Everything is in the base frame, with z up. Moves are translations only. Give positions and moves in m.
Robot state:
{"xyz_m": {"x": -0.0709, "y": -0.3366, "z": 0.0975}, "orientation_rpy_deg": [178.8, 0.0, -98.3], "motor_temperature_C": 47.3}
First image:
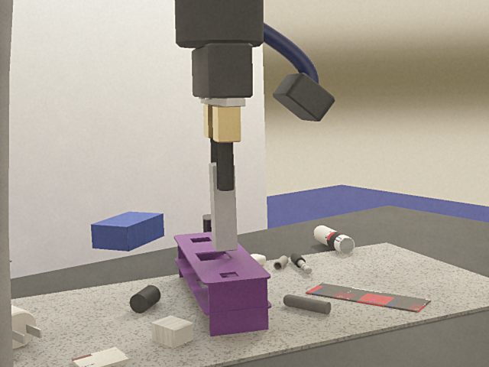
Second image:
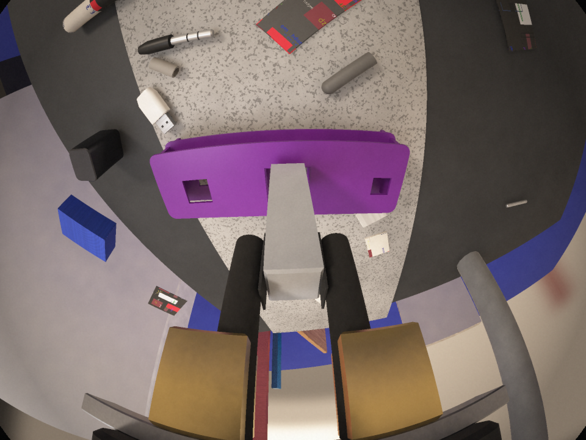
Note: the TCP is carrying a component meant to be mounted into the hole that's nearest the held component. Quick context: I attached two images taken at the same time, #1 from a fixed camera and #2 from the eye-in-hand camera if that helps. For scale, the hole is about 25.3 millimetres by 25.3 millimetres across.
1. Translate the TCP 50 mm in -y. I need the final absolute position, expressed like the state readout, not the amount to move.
{"x": -0.0709, "y": -0.3866, "z": 0.0975}
